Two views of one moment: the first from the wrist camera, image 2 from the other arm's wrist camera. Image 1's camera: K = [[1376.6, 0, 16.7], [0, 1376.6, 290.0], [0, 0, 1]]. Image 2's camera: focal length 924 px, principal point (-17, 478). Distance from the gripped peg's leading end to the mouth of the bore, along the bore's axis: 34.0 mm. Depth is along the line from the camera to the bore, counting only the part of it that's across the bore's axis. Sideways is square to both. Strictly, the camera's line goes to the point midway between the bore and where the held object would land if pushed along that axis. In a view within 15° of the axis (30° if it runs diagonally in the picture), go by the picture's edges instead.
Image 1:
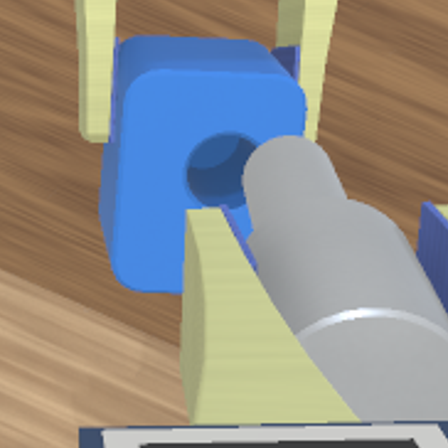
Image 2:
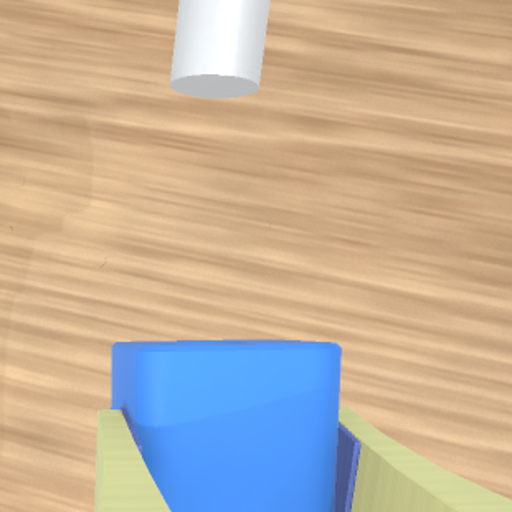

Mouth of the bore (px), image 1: (226, 174)
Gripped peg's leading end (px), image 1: (287, 178)
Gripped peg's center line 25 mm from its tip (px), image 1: (310, 245)
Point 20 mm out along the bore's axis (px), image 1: (250, 216)
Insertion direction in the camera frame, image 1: [-0.03, -0.38, 0.93]
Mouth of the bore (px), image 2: (200, 343)
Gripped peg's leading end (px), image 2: (213, 86)
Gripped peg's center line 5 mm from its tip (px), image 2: (218, 47)
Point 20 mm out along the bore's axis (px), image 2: (203, 205)
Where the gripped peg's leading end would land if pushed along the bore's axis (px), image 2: (208, 344)
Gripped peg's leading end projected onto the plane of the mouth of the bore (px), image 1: (241, 111)

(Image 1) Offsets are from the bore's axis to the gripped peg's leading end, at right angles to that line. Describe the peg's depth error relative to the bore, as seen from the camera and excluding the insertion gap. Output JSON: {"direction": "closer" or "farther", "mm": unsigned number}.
{"direction": "closer", "mm": 7.5}

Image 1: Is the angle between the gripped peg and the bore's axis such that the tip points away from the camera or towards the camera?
Away

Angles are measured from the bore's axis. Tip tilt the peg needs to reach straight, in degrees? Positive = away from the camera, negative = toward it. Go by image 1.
-3°

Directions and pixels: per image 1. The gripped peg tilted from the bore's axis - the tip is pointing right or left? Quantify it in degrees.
5° right

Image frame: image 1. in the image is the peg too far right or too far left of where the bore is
too far right

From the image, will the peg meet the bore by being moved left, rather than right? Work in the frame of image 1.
Yes

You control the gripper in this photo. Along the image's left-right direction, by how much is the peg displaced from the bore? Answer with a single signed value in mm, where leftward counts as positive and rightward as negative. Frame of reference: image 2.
-1.1 mm

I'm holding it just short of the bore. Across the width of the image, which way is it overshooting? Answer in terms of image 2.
To the right.

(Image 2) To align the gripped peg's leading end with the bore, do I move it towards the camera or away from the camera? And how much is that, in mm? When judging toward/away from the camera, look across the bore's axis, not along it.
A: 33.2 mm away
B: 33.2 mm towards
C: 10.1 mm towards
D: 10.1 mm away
D
